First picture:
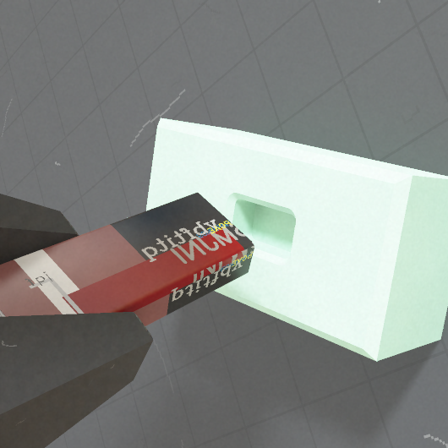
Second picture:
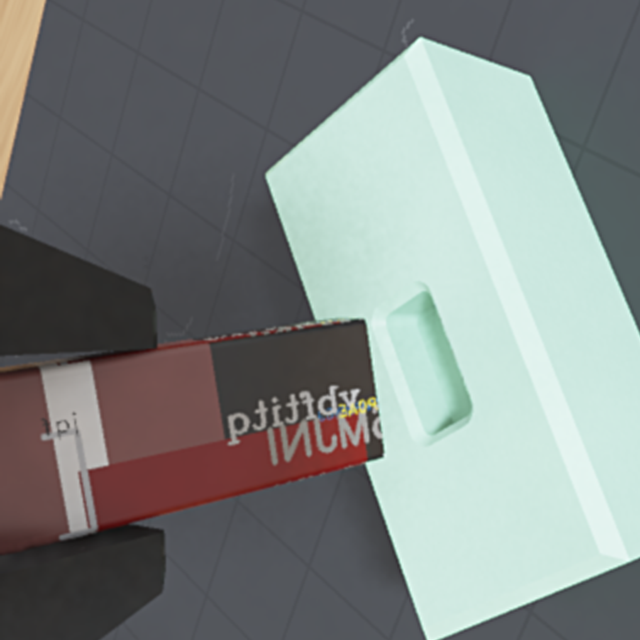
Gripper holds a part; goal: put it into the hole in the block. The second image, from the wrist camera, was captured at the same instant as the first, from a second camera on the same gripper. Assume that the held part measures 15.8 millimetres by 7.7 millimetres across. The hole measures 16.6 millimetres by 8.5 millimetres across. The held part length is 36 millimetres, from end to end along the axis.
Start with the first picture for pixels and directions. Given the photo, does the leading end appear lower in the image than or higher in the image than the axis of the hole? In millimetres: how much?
Lower, 1 mm

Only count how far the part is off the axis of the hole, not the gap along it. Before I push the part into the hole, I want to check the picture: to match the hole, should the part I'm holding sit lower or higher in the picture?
higher

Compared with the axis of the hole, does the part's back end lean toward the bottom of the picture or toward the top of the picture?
Down

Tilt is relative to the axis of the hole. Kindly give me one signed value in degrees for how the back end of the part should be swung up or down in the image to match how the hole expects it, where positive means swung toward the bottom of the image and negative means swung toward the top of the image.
-20°

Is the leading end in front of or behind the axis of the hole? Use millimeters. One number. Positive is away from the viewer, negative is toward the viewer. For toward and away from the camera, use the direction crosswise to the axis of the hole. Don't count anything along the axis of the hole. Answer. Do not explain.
-2

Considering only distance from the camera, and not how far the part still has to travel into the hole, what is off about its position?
It is too close to the camera

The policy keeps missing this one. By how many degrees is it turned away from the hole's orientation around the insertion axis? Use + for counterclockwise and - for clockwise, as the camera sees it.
-25°

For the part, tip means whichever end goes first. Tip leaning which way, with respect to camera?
Toward the camera.

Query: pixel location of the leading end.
(221, 232)

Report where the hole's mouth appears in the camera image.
(257, 228)

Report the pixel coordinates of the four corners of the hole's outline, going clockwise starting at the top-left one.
(231, 197), (292, 216), (284, 260), (225, 239)

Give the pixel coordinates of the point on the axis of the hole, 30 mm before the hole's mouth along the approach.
(109, 230)

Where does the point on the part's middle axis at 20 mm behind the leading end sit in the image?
(115, 279)

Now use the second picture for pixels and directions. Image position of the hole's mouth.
(420, 363)

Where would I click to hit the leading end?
(361, 387)

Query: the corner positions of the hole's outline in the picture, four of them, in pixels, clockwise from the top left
(375, 317), (421, 286), (468, 412), (420, 440)

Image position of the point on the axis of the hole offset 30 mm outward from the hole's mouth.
(199, 378)

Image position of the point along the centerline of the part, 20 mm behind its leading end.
(172, 424)

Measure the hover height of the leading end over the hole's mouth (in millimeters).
10 mm

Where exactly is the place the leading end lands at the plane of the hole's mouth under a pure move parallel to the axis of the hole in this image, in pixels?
(426, 381)

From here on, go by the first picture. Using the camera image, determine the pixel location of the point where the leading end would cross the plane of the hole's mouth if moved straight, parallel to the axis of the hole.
(265, 231)

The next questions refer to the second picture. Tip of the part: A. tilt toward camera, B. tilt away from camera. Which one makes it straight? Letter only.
B
